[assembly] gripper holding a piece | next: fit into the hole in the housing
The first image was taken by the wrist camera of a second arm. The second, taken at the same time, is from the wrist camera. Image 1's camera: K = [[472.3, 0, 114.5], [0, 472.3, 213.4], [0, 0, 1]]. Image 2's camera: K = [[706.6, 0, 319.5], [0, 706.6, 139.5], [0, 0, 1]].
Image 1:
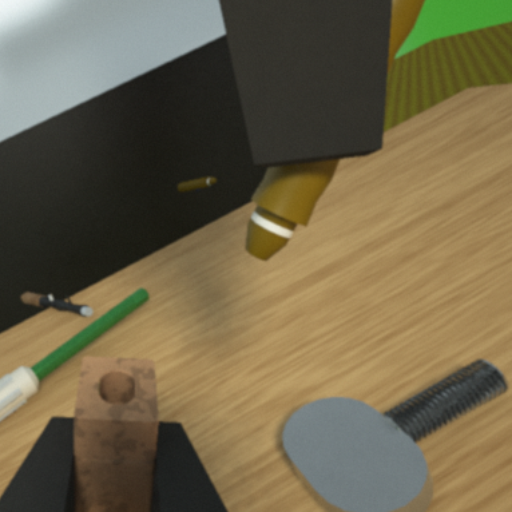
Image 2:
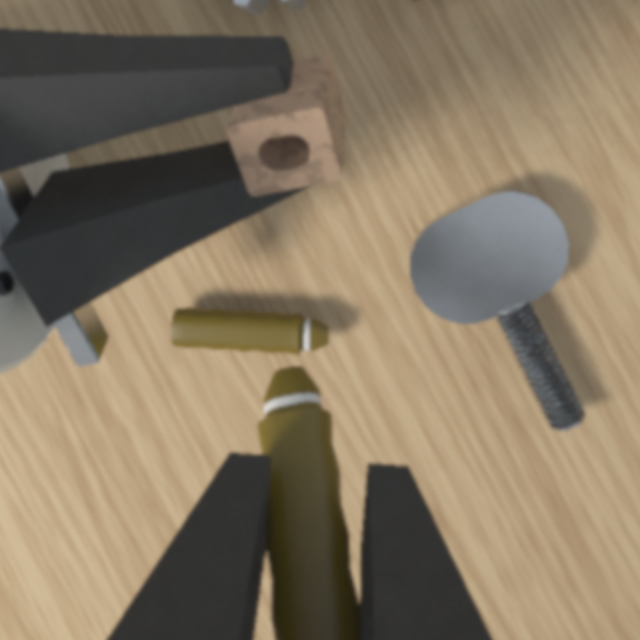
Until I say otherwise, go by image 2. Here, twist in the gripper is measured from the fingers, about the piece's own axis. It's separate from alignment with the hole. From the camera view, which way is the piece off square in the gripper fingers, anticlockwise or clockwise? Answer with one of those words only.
anticlockwise
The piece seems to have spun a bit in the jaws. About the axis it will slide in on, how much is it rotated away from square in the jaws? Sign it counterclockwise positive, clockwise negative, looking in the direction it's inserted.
10.7°
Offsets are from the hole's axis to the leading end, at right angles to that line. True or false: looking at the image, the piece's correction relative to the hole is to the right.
False
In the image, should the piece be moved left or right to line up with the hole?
Left
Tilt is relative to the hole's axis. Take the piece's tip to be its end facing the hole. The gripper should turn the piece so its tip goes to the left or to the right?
So the tip goes to the right.
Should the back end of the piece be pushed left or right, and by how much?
Left, 14.4°
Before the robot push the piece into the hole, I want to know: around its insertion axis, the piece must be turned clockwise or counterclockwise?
Counterclockwise
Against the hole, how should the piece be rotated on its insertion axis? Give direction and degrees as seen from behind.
Anticlockwise 5.0°
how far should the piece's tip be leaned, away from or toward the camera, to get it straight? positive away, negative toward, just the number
+17.0°
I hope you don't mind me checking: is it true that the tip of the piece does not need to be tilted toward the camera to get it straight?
Yes
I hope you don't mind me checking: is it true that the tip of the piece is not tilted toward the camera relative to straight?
No
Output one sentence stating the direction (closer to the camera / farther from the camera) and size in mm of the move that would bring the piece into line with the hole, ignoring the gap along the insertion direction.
Move it 20 mm closer to the camera.
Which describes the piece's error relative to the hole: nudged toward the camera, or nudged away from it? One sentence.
It's nudged away from the camera.
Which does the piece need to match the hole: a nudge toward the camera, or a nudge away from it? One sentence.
It needs a nudge toward the camera.
